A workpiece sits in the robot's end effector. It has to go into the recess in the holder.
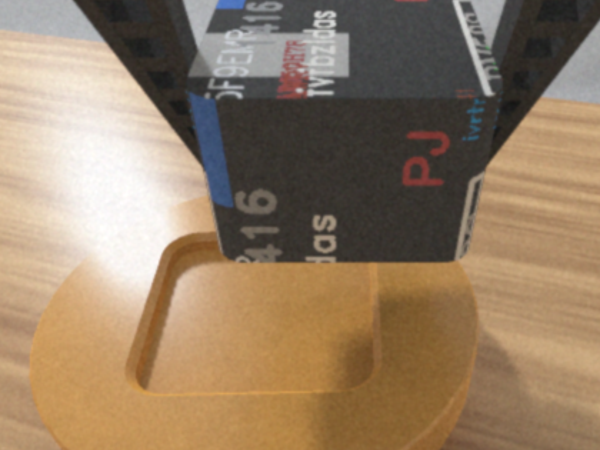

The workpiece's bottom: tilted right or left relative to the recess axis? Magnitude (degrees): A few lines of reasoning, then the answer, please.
Bottom at (344, 191)
30 mm back along its center line: (344, 64)
If it were straight, that would be at (339, 64)
The difference has a component of 5.0 px right
At about 4.71 px/mm, that's 5.0 / 4.71 = 1.1 mm
Its upper end leans asin(1.1 / 30) = 2° that way, so its bottom points left
Answer: 2° left
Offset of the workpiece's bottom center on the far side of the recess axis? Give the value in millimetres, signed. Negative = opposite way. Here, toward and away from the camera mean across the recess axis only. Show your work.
Bottom at (344, 191), recess at (261, 301)
Gap along the axis ≈ 24.9 mm
Pushed straight in, it lands at (347, 268)
Its miss has a component of 23.0 px farther from the camera
Scale that way ≈ 2.37 px/mm
Offset = 23.0 / 2.37 = 9.7 mm
Answer: 9.7
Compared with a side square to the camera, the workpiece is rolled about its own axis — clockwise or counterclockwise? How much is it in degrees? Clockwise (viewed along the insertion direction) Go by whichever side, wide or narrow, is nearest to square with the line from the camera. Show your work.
Across its bottom, its midline runs from (231, 191) to (457, 191)
Square to the camera, that would run from (231, 191) to (457, 191)
So it's rolled about 0°
Answer: 0°
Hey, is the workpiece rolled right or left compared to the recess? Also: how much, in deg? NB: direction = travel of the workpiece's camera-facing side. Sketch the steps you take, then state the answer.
Across its bottom, its midline runs from (231, 191) to (457, 191)
Matched to the recess, that would run from (231, 191) to (457, 191)
So it's rolled about 0°
Answer: 0°
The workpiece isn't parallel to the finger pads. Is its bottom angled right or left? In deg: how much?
0°
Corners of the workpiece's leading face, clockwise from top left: (244, 134), (444, 134), (473, 263), (215, 263)
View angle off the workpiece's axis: 58°
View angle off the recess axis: 48°
